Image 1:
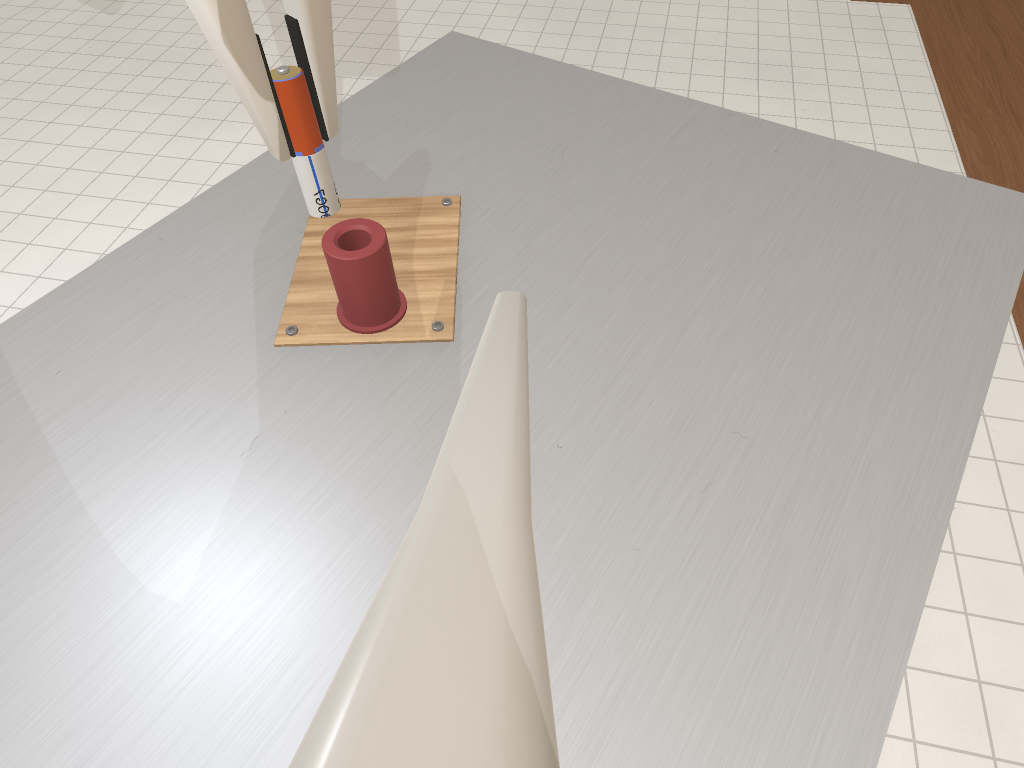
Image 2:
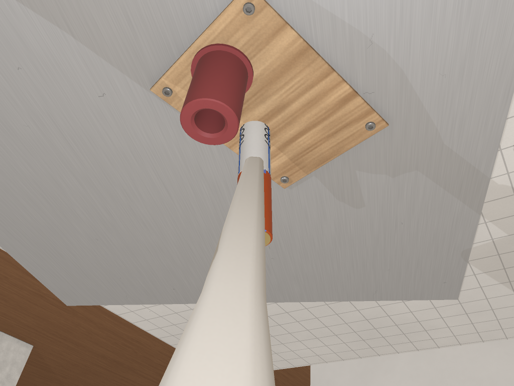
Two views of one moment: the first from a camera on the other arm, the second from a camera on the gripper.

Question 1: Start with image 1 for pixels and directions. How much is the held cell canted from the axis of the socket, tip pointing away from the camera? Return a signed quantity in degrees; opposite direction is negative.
-5.3
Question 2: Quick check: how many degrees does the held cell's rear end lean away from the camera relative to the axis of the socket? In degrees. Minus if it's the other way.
+5.3
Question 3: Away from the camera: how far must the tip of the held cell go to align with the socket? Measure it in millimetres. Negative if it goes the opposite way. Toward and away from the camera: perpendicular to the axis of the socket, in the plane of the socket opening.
-14.8
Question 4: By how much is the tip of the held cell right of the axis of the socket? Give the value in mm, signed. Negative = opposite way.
-6.4
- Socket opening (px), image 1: [353, 237]
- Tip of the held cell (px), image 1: [325, 210]
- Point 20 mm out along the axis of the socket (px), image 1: [339, 183]
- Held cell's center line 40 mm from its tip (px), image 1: [288, 86]
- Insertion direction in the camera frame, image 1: [0.02, 0.62, 0.78]
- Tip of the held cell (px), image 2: [254, 131]
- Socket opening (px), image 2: [209, 123]
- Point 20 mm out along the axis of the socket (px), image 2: [198, 164]
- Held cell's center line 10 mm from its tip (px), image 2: [254, 152]
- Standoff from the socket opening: 1.9 mm
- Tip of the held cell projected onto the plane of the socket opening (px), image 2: [255, 127]
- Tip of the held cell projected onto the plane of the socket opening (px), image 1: [326, 214]
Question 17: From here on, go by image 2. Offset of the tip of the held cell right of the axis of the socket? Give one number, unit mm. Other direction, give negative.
+16.0
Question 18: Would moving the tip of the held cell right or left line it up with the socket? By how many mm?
Left, 16.0 mm
